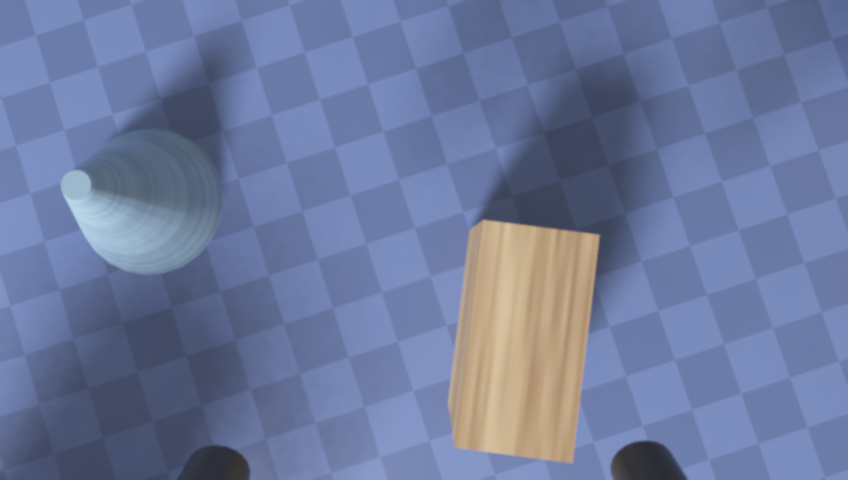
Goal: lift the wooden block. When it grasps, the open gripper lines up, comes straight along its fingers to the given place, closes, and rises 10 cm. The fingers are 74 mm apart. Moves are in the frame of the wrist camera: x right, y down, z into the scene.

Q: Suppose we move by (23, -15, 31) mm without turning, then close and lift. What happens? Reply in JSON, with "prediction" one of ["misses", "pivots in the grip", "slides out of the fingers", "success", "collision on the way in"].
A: {"prediction": "success"}

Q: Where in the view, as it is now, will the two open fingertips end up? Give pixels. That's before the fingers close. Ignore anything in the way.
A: (376, 363) and (658, 360)

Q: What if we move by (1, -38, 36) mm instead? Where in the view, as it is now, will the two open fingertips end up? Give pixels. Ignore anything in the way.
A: (294, 275) and (567, 271)
